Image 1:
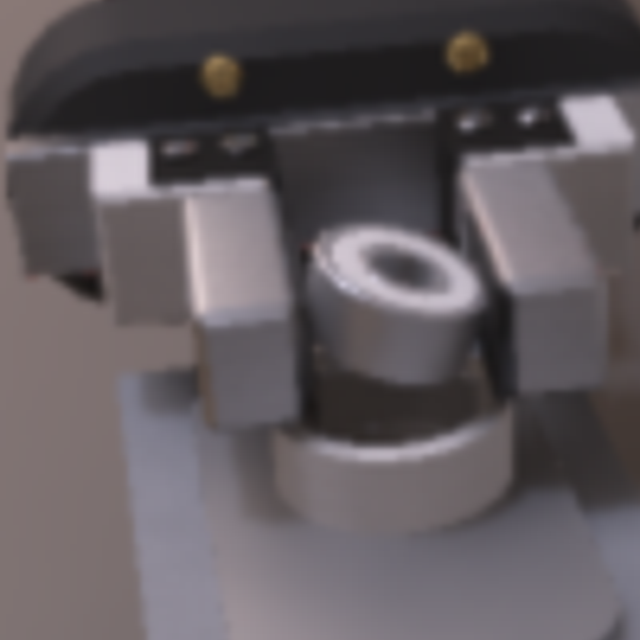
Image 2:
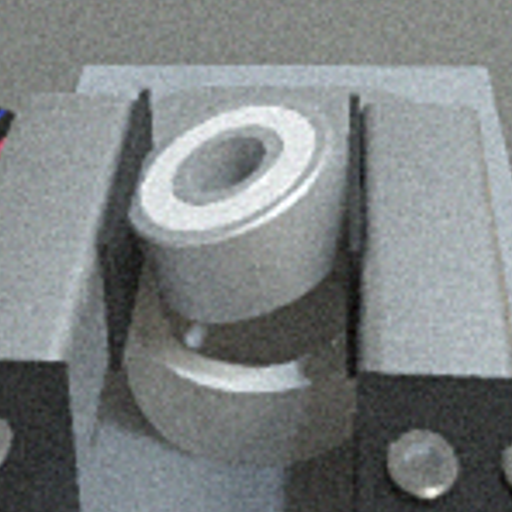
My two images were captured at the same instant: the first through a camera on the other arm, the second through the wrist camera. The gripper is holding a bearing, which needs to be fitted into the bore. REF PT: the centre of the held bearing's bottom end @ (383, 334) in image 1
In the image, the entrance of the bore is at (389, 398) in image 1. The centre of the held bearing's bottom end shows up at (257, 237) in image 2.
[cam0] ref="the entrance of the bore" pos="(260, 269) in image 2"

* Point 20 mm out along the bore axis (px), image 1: (379, 250)
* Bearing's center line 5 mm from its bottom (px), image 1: (395, 299)
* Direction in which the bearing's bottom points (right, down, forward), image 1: [-0.28, 0.82, 0.50]
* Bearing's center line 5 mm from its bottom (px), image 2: (240, 197)
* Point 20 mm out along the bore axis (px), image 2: (259, 117)
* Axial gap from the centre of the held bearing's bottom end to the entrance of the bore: 7.4 mm
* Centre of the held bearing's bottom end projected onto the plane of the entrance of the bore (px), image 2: (258, 291)
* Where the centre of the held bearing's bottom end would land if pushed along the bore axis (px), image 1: (386, 387)
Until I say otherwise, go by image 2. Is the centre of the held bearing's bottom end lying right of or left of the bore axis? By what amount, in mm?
Left, 0.3 mm
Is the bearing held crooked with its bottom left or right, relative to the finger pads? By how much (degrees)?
Right, 19°
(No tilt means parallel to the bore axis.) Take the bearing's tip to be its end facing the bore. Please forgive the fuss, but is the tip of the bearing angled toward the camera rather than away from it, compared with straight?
Yes
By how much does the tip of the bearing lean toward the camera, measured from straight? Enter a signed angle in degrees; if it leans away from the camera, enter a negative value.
6°
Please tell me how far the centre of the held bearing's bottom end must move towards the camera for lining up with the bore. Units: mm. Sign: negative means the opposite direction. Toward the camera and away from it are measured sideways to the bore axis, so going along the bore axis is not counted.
-2.9
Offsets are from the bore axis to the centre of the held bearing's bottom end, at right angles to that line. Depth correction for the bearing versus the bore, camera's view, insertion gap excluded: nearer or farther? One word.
farther
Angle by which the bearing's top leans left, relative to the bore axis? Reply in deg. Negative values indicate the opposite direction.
19
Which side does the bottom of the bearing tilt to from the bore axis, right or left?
Right
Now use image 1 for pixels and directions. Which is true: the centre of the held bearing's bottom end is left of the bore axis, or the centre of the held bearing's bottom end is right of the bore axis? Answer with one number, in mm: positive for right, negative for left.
-0.2
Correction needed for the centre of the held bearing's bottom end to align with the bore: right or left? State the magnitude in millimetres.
Right, 0.2 mm
